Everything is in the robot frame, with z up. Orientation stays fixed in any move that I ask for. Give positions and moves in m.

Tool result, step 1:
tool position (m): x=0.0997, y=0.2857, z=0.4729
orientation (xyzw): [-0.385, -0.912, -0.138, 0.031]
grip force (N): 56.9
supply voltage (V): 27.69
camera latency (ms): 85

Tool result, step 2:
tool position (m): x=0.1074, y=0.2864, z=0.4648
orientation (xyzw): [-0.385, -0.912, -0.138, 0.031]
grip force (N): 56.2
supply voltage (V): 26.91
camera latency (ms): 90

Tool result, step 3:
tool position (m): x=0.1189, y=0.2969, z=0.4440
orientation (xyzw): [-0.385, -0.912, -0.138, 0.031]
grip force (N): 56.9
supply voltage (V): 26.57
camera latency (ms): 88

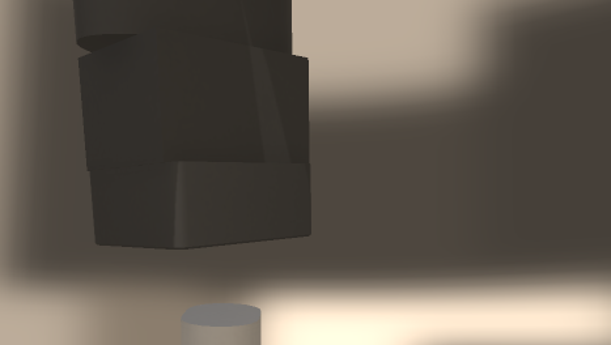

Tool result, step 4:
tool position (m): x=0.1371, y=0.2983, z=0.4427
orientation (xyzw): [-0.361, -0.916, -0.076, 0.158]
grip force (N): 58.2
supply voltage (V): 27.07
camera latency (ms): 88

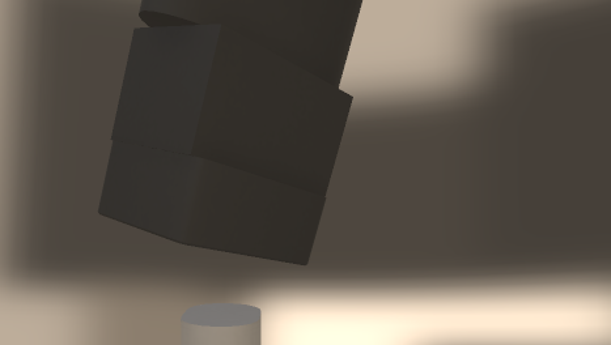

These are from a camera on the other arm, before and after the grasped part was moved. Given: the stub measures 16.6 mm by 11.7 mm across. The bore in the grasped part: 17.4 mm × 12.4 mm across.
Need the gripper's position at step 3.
x=0.1189, y=0.2969, z=0.4440
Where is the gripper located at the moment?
x=0.1371, y=0.2983, z=0.4427
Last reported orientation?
[-0.361, -0.916, -0.076, 0.158]
